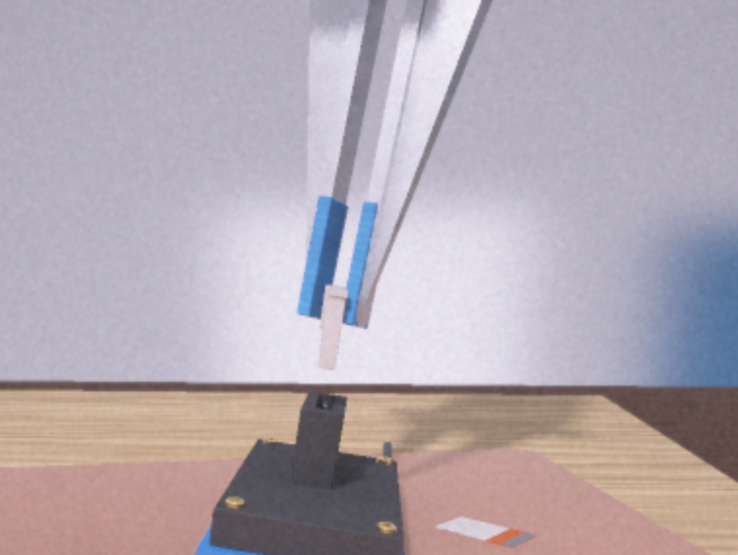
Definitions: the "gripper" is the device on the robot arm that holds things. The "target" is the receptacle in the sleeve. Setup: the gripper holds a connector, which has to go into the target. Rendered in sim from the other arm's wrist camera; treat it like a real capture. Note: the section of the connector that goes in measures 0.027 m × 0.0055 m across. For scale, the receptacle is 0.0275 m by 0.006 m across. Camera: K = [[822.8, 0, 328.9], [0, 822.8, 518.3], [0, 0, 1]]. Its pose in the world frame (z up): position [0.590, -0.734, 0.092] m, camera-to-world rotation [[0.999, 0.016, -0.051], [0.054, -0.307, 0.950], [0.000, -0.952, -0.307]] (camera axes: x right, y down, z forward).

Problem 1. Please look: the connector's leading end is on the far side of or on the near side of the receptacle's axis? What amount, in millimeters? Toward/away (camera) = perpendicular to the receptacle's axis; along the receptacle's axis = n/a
Hard to tell from this view: probably between 4 mm to the near side and 12 mm to the far side. I'd look again from closer, or from another side.
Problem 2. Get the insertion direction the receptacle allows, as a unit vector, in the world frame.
[-0.15, 0.00, -0.99]
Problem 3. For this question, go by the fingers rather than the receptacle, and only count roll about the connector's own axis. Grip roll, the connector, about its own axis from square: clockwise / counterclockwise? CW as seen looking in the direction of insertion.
Counterclockwise
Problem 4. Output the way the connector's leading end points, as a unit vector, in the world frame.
[-0.15, 0.00, -0.99]
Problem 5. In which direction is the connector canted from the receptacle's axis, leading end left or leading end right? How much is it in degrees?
0°
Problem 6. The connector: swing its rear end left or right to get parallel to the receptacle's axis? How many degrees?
0°
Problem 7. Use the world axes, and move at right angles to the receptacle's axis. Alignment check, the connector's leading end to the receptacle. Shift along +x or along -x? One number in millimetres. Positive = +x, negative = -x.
2
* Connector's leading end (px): (326, 363)
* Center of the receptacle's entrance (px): (325, 401)
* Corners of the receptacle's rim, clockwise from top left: (319, 394), (335, 396), (332, 410), (314, 407)
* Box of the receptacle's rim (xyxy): [314, 394, 335, 410]
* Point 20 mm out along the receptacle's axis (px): (334, 344)
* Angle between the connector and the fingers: 6°
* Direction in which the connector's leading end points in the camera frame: [-0.15, 0.94, 0.31]
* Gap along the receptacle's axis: 13 mm
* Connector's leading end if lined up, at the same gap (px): (331, 364)
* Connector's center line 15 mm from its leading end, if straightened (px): (333, 319)
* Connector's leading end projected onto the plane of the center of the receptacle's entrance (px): (320, 400)
